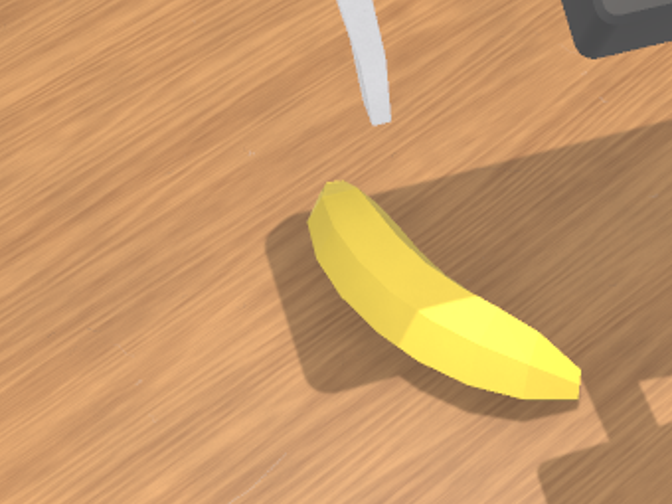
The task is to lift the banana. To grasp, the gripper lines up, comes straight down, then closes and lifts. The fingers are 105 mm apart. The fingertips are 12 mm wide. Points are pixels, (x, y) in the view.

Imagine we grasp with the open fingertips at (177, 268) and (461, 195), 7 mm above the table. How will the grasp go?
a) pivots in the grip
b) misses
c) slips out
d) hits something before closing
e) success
e
